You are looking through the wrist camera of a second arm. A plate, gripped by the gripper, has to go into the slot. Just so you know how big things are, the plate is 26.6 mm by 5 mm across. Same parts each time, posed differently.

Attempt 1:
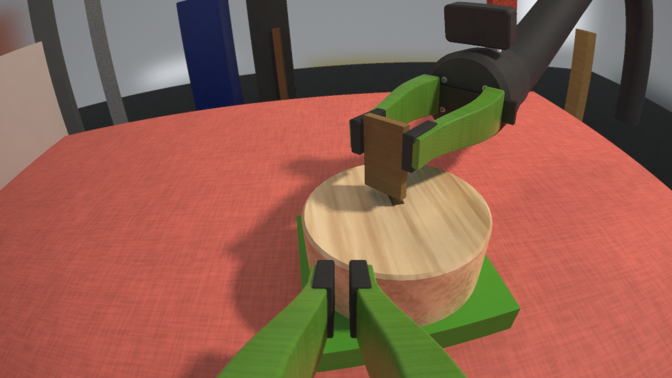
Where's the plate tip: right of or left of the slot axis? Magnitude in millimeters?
left, 4.0 mm
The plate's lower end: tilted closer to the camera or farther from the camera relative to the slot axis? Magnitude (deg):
closer, 1 degree

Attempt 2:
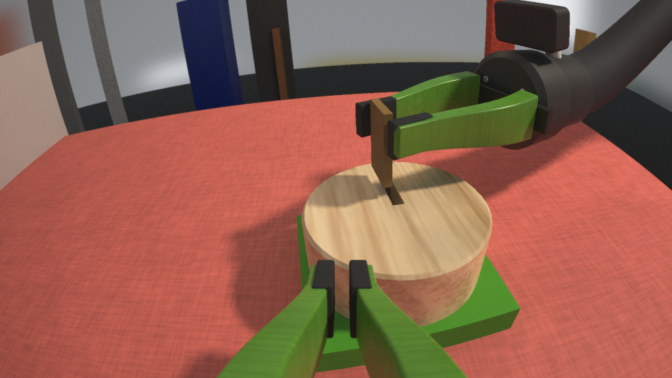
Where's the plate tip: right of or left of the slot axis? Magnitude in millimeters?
left, 6.3 mm
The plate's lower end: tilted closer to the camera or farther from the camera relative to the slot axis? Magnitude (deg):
0 degrees

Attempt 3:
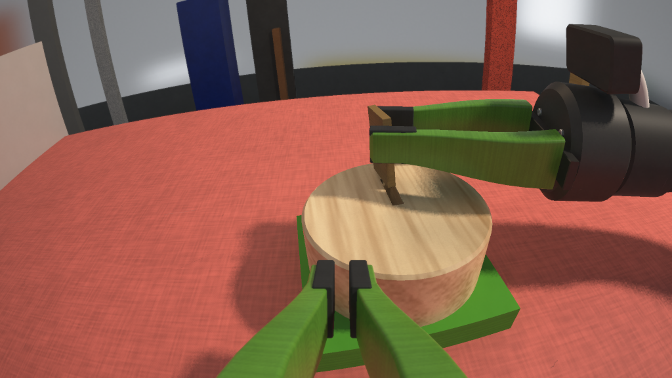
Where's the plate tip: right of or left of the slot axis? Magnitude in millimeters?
left, 4.6 mm
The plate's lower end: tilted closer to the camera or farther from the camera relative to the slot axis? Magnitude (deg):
0 degrees

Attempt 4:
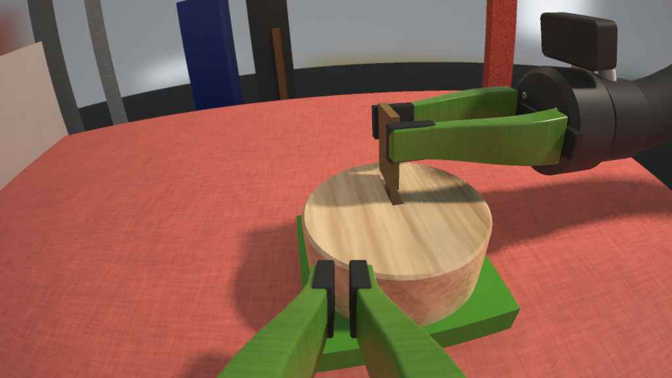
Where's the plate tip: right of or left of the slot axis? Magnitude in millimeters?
left, 2.0 mm
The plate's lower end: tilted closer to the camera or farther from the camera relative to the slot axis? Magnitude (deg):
closer, 2 degrees

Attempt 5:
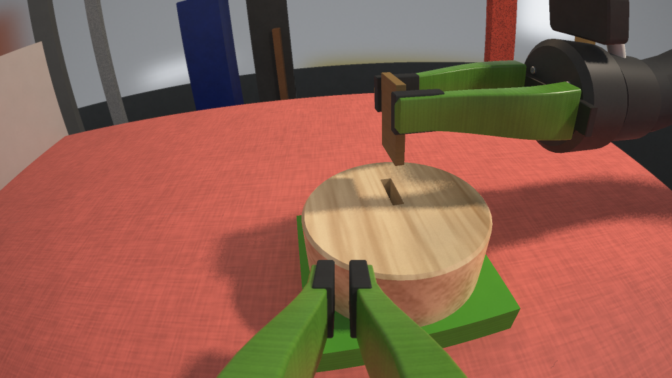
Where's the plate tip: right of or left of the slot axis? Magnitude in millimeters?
0.0 mm
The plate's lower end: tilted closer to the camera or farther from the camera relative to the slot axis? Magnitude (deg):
0 degrees

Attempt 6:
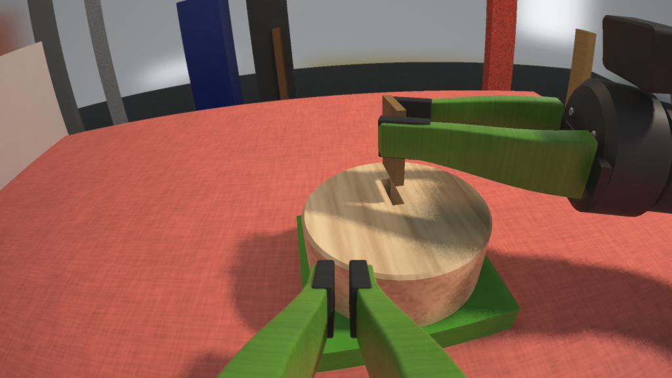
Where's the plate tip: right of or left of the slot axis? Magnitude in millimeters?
right, 0.3 mm
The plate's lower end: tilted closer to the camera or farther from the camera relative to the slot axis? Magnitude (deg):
0 degrees

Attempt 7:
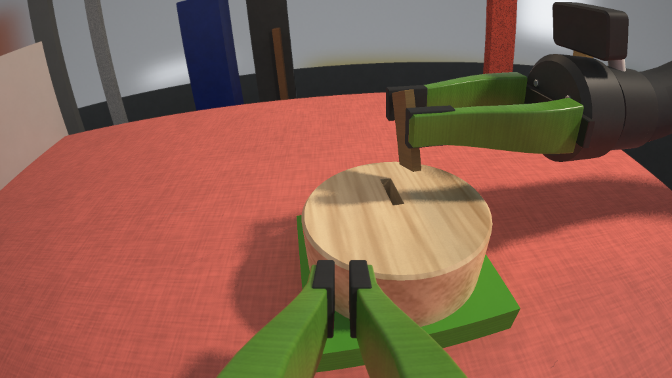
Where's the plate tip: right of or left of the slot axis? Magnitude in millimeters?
right, 9.9 mm
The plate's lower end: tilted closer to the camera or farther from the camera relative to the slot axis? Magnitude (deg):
closer, 18 degrees

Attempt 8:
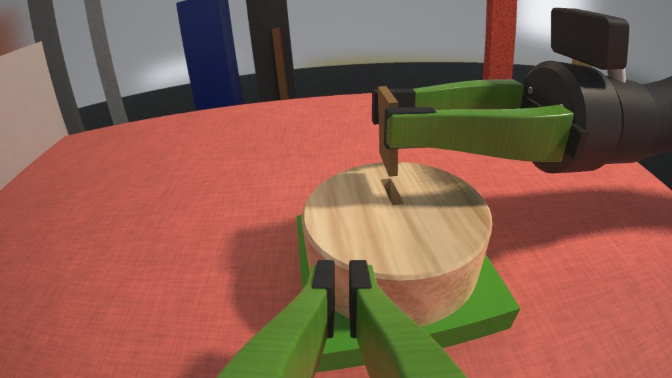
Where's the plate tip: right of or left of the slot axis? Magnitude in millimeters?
left, 2.4 mm
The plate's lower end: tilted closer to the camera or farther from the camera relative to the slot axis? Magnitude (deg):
farther, 3 degrees
